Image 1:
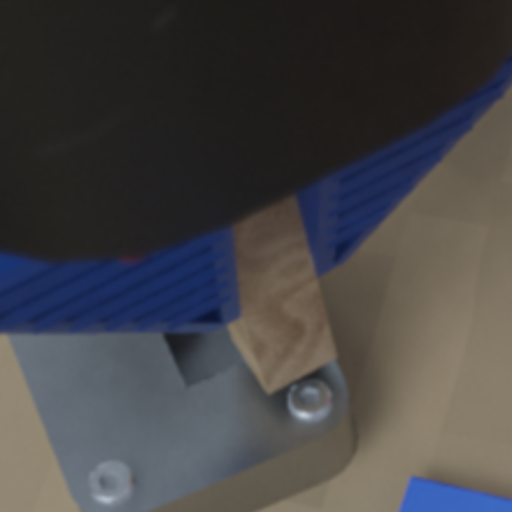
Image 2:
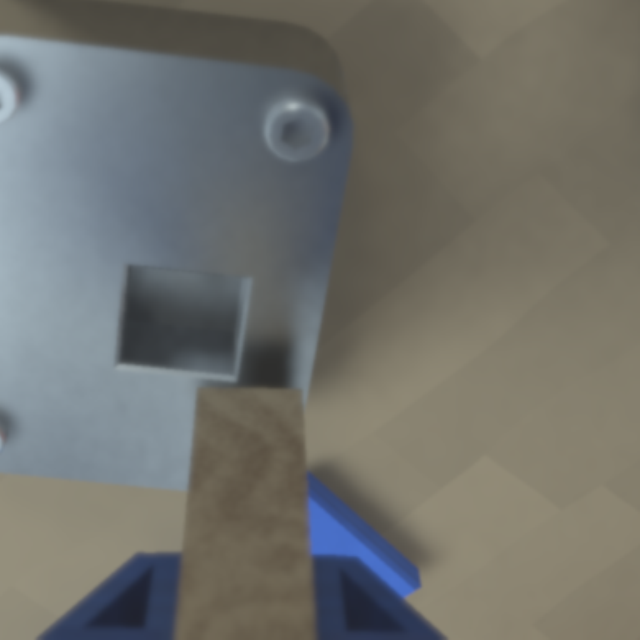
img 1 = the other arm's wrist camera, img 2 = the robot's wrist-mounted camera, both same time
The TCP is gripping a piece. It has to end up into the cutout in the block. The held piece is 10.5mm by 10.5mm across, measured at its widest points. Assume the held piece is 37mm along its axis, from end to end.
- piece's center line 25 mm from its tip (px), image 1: [251, 240]
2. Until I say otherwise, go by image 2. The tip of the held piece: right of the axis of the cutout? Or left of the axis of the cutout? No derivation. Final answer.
right
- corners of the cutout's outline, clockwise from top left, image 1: [155, 317], [235, 285], [266, 351], [185, 385]
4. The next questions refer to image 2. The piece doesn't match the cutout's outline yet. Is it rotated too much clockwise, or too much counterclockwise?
It's rotated too much counterclockwise.
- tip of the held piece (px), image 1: [284, 347]
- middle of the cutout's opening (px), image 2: [181, 324]
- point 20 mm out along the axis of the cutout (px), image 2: [168, 458]
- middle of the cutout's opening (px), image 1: [210, 334]
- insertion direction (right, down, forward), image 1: [-0.01, 0.47, 0.88]
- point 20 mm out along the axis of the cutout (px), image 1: [183, 255]
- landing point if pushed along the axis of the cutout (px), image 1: [288, 363]
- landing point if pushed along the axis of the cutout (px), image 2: [249, 404]
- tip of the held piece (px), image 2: [248, 431]
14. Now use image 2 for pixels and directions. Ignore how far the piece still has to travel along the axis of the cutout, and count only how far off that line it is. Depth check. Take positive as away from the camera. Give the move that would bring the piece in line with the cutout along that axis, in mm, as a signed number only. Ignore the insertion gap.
-9.6
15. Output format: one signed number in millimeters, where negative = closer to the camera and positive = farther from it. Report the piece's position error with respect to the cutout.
9.6
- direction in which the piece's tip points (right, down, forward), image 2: [0.01, -0.40, 0.92]
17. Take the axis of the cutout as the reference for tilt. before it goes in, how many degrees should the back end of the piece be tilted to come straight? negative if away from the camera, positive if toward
-2°
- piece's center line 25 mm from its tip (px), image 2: [245, 624]
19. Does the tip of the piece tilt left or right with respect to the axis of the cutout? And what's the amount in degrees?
right, 1°
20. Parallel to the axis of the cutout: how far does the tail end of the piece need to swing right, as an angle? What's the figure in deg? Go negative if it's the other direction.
1
